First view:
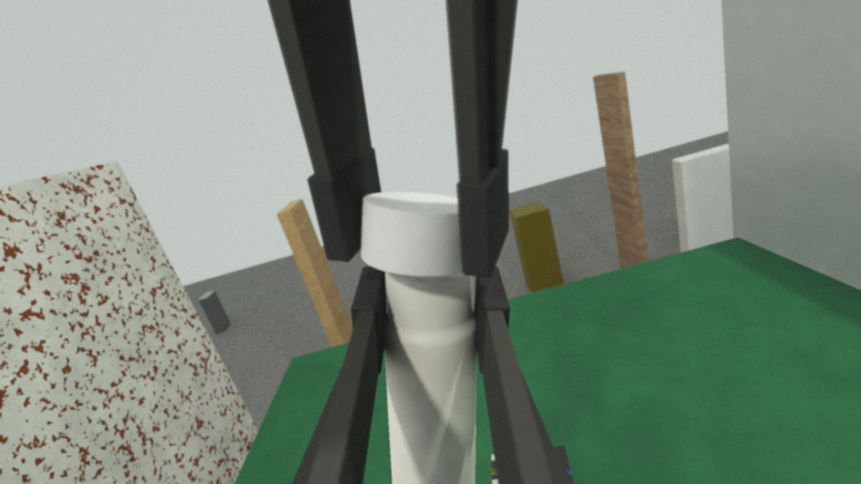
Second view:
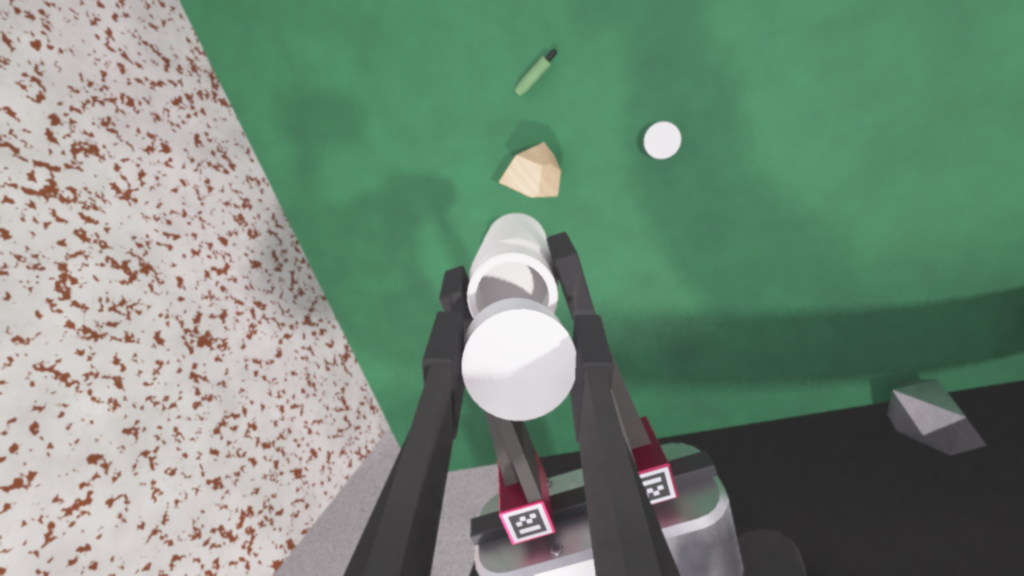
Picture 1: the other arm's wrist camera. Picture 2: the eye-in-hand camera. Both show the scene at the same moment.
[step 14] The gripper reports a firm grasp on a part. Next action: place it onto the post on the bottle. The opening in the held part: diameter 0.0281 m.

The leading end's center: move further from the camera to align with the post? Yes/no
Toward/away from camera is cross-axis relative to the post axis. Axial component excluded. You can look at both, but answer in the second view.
no
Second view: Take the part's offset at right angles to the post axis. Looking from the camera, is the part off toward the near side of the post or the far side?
Far side
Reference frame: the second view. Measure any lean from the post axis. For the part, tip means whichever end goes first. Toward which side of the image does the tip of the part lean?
Left
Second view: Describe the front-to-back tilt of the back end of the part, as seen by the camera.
Leaning toward the camera
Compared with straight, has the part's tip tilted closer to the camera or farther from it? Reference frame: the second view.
Farther from the camera.
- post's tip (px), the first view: (429, 264)
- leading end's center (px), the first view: (416, 258)
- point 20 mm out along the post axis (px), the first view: (427, 201)
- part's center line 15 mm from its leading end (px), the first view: (420, 205)
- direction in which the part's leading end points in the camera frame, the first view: [-0.08, 0.96, 0.26]
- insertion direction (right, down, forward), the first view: [0.02, 0.96, 0.30]
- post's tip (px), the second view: (512, 298)
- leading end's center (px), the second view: (515, 348)
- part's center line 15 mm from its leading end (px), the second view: (519, 364)
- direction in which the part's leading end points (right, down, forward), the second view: [-0.06, -0.17, 0.98]
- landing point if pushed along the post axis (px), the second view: (515, 341)
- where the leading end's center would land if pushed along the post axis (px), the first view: (417, 280)
